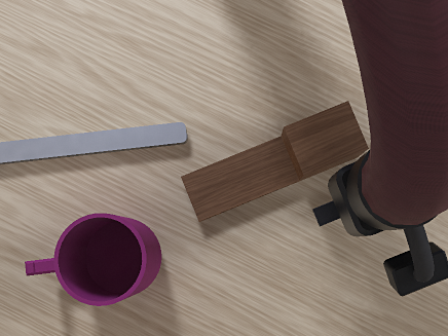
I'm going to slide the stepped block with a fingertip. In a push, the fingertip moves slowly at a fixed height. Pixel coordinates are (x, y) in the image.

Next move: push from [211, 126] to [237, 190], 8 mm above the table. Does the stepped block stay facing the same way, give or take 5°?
No
